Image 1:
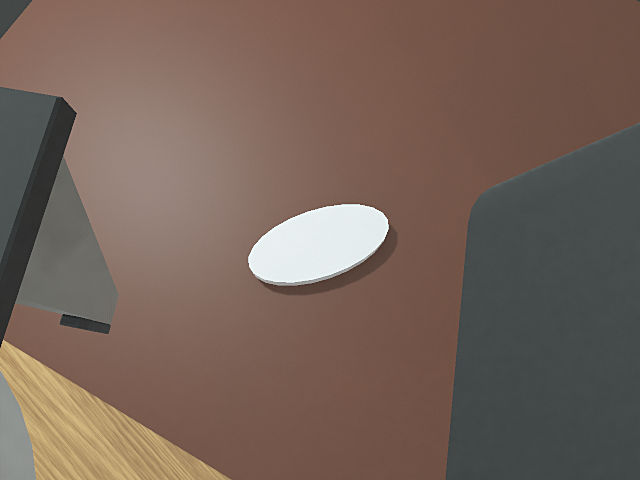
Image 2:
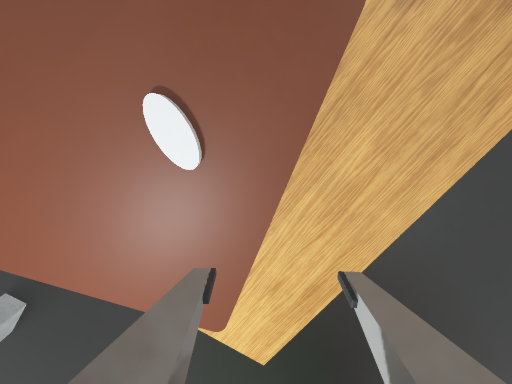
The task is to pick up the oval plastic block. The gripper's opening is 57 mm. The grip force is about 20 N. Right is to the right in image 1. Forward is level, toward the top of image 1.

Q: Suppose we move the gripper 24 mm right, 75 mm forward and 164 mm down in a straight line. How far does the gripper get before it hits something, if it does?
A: All the way
